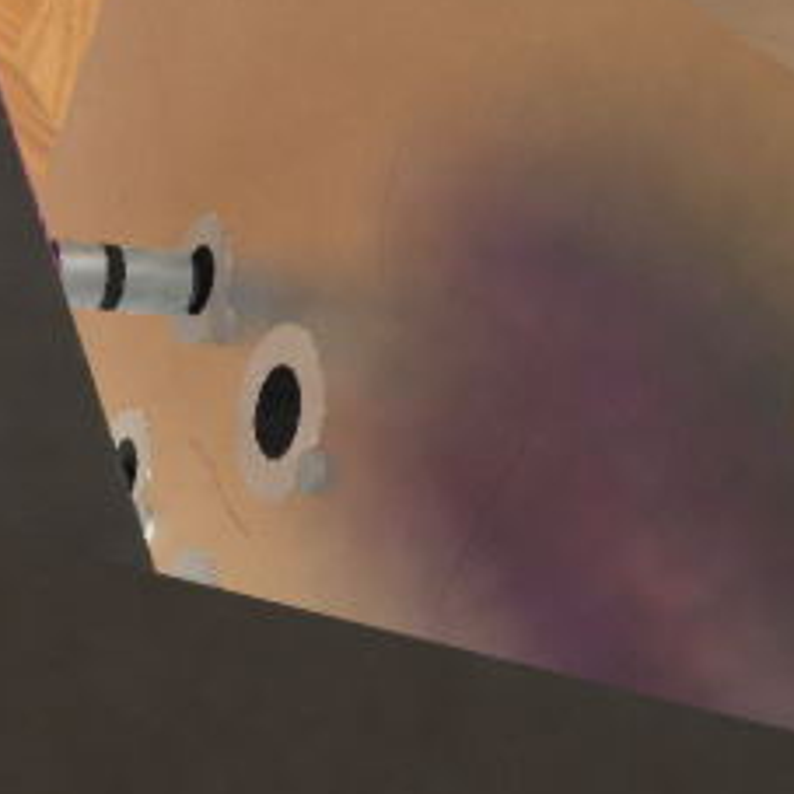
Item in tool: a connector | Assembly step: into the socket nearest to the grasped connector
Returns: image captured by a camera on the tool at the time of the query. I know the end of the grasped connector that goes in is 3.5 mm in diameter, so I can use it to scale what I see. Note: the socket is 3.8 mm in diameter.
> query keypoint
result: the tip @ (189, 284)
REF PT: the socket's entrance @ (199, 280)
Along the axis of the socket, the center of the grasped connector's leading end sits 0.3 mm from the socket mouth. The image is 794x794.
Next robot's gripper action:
Swing the connector's tail end 5° toward the top of the picture and 2° to the near side, pivoting on its tip. Then guide it straight in.
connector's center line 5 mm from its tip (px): (99, 276)
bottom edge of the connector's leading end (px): (187, 307)
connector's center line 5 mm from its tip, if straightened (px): (102, 268)
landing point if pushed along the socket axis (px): (194, 285)
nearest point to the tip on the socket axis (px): (194, 279)
